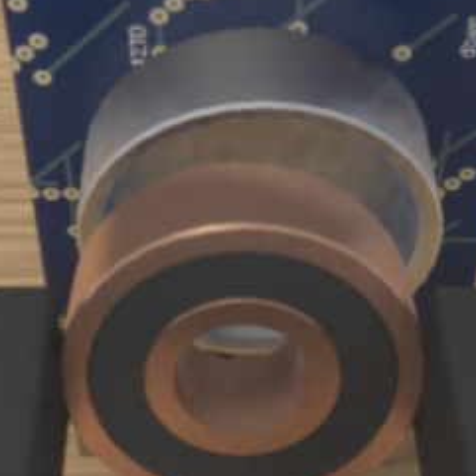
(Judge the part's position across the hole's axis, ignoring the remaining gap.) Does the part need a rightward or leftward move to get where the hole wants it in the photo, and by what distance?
Rightward, 2 mm
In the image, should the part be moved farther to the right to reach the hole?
Yes
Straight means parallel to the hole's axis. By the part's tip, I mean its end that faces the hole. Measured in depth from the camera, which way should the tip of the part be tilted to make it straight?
Toward the camera
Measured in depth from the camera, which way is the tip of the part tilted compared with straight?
Away from the camera
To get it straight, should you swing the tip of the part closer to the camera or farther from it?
closer
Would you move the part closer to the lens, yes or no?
No
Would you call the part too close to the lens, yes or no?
Yes
